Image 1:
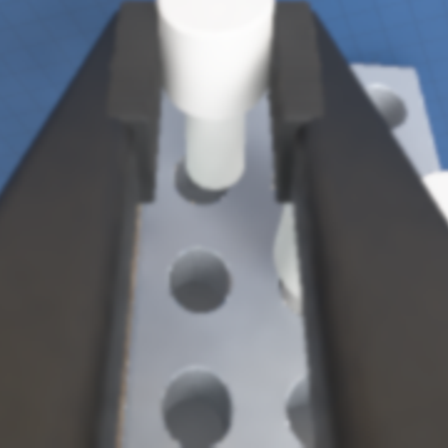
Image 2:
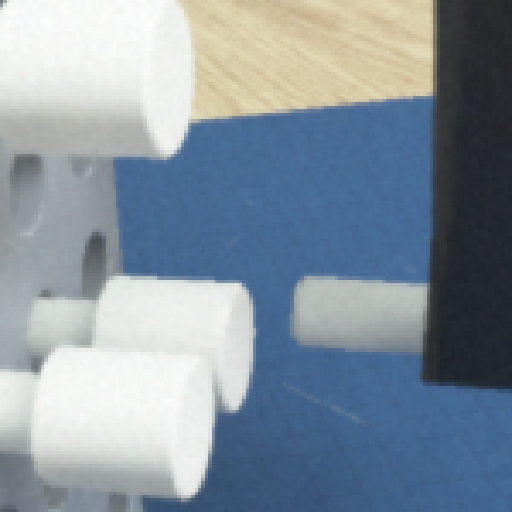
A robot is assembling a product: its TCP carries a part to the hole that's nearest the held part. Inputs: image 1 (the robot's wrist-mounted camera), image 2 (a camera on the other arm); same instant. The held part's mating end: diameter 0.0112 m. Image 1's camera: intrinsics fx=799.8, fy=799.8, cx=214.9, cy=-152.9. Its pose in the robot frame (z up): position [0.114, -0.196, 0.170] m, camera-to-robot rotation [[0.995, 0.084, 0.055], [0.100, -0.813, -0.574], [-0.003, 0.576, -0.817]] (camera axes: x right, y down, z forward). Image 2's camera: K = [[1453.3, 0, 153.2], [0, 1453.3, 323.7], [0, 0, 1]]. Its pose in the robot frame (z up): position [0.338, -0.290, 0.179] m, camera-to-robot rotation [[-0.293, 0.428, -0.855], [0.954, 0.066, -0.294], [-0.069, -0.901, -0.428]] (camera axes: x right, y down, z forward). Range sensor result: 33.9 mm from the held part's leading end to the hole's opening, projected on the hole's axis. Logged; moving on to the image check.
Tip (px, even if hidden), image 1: (215, 167)
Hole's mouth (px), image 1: (200, 279)
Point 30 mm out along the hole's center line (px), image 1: (213, 201)
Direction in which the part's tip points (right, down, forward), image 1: [0.00, 0.85, 0.53]
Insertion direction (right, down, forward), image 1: [-0.10, 0.81, 0.57]
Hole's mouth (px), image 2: (96, 272)
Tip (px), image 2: (295, 310)
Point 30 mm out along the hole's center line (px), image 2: (270, 282)
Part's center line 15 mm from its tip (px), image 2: (388, 317)
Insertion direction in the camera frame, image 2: [-0.95, -0.07, 0.29]
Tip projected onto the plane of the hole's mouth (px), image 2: (98, 297)
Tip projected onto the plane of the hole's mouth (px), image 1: (199, 257)
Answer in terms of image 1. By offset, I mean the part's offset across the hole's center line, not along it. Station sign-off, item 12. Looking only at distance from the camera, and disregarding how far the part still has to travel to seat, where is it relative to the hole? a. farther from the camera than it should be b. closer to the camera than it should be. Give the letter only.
a
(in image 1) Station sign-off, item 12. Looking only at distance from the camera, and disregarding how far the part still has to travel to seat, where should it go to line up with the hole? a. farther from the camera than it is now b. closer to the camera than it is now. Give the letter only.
b
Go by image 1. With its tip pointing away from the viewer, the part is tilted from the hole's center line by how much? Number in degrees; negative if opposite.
-3
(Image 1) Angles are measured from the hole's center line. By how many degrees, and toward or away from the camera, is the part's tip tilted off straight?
3 degrees, toward the camera.
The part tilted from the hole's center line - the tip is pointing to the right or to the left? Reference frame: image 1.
Right
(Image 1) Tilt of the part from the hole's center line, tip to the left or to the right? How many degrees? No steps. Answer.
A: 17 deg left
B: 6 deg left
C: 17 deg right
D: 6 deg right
D
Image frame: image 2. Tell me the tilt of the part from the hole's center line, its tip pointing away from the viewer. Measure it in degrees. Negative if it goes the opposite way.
-7
